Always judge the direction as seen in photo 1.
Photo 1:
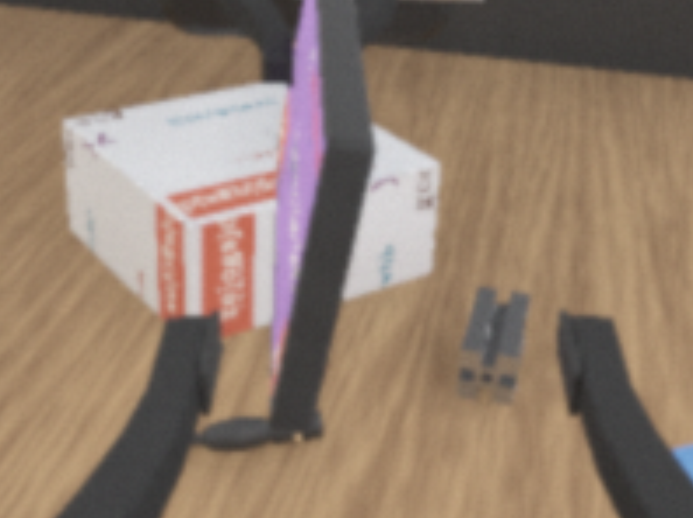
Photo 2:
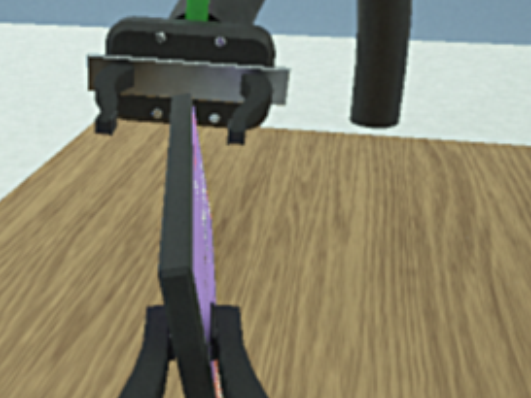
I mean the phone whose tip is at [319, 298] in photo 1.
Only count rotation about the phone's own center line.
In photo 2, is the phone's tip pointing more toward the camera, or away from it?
Away

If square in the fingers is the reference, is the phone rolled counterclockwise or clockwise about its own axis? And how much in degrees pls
Clockwise, 9.1 degrees

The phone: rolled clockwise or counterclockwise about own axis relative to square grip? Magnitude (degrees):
Clockwise, 9.1 degrees
